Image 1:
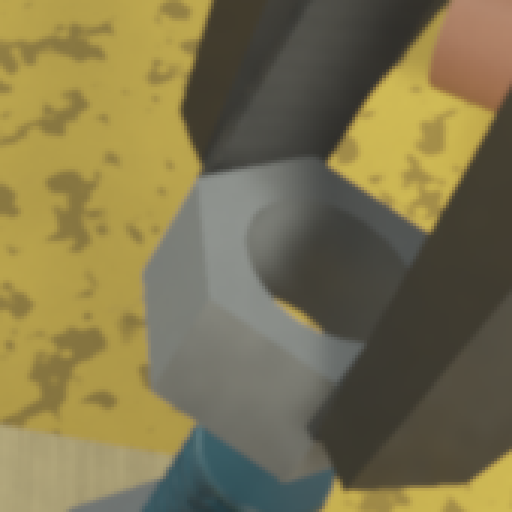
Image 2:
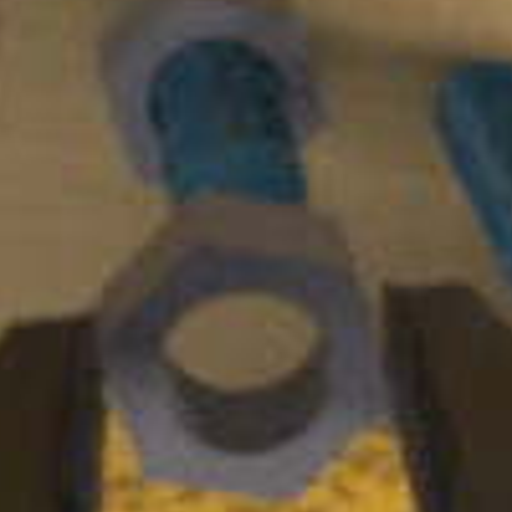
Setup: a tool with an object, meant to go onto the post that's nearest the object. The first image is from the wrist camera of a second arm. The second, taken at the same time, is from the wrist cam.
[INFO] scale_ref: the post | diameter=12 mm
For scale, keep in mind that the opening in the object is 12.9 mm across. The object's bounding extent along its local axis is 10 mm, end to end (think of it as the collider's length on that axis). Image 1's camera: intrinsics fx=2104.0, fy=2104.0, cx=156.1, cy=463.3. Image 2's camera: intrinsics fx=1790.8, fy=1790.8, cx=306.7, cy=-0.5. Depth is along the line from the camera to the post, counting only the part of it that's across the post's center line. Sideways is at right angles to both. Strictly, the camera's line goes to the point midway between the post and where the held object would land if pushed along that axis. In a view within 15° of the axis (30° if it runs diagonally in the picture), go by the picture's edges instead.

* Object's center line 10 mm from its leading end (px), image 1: x=330, y=270
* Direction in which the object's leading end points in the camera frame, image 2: [-0.07, -0.27, 0.96]
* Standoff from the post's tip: 11 mm
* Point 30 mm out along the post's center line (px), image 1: x=436, y=210
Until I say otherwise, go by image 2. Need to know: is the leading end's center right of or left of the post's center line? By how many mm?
Left, 2 mm
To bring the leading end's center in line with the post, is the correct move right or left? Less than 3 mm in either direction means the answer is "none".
none
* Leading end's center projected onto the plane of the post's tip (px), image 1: x=216, y=441
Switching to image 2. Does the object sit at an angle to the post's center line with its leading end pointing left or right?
Right
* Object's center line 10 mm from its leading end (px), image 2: x=245, y=374
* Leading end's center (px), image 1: x=268, y=361
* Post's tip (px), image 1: x=268, y=453
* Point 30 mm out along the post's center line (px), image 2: x=289, y=407
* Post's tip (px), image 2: x=240, y=203
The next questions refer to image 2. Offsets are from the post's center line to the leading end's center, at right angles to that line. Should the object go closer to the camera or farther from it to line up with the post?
Closer
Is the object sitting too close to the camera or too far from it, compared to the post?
Too far
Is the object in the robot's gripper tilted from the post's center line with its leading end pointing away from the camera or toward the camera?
Away
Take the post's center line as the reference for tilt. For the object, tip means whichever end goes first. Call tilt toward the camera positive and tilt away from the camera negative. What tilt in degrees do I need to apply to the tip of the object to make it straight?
+6°
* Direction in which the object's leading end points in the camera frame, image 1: [-0.39, 0.58, 0.71]
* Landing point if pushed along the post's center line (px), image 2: x=226, y=247
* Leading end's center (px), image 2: x=240, y=314
